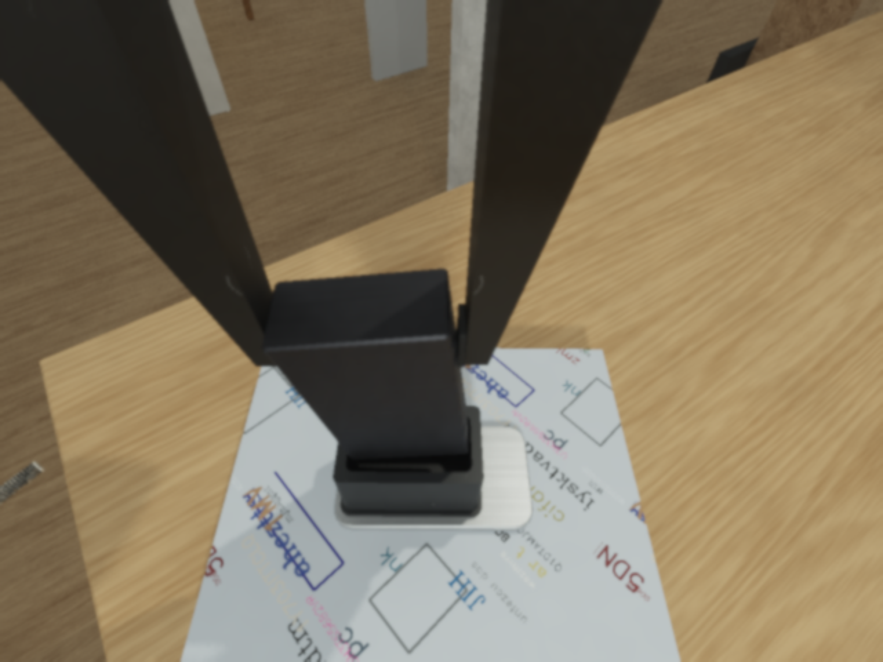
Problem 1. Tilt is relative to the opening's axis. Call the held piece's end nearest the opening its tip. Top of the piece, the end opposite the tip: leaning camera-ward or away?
Camera-ward
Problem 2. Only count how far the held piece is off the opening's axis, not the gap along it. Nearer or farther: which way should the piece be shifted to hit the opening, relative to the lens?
Nearer
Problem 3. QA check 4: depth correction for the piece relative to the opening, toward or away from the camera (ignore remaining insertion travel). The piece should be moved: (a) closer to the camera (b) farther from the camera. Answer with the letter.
a
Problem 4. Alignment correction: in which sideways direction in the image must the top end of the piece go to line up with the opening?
Right
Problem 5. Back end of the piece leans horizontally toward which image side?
Left
